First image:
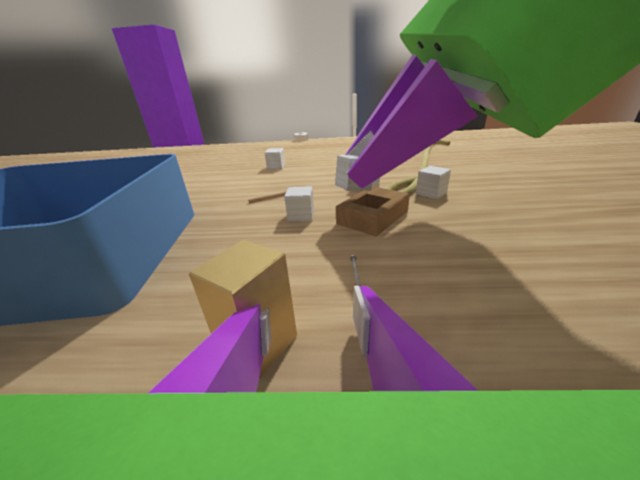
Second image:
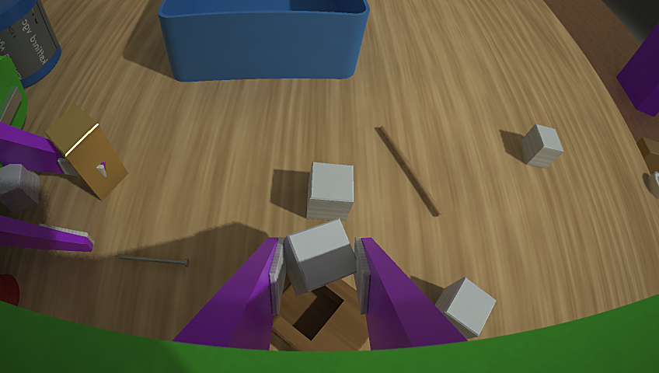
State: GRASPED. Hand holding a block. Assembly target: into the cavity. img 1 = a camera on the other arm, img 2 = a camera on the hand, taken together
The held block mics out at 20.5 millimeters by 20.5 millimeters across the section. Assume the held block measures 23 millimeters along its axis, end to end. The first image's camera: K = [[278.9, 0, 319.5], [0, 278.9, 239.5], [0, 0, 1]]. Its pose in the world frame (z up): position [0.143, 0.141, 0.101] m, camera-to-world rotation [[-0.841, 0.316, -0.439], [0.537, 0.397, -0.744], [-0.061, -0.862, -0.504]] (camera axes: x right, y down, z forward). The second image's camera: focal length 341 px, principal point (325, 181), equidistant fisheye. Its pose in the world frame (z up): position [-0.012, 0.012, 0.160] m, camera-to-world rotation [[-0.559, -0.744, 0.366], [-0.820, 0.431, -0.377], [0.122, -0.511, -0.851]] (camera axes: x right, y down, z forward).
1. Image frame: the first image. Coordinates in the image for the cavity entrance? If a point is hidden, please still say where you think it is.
(371, 200)

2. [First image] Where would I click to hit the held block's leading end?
(352, 188)

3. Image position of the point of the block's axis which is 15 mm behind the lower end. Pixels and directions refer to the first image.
(354, 167)

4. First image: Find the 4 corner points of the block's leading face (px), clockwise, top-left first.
(335, 185), (357, 185), (370, 190), (347, 190)

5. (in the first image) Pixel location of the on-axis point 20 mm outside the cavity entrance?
(372, 175)

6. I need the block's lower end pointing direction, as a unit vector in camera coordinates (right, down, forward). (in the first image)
[-0.07, 0.93, 0.37]

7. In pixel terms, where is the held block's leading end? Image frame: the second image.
(309, 263)

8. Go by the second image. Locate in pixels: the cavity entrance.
(307, 303)

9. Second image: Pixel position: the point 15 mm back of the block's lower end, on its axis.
(319, 257)

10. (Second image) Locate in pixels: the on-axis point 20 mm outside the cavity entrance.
(311, 294)

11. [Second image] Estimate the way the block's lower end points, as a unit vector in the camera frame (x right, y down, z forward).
[-0.27, 0.38, 0.88]

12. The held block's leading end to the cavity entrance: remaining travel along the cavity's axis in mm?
11.0 mm

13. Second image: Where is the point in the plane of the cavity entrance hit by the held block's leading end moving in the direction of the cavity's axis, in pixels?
(307, 271)

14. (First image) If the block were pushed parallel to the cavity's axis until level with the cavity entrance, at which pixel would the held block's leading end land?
(352, 201)

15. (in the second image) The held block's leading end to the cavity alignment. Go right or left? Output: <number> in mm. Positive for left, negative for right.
0.0

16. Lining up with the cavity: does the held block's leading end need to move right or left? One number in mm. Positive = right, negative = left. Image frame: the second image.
0.0

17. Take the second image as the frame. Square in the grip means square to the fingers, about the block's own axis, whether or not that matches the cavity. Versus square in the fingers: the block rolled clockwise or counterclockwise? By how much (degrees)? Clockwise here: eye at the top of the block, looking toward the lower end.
23° counterclockwise

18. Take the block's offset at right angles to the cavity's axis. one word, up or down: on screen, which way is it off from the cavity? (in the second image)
up

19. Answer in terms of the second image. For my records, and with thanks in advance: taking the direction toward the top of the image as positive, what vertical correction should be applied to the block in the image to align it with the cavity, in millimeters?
-14.6 mm

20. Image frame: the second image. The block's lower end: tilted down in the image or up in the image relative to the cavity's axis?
up

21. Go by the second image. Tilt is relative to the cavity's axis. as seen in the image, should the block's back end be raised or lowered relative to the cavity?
it should be raised.

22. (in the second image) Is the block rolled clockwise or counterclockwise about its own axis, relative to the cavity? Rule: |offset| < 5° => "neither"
clockwise

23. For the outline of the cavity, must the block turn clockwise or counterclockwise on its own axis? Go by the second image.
counterclockwise
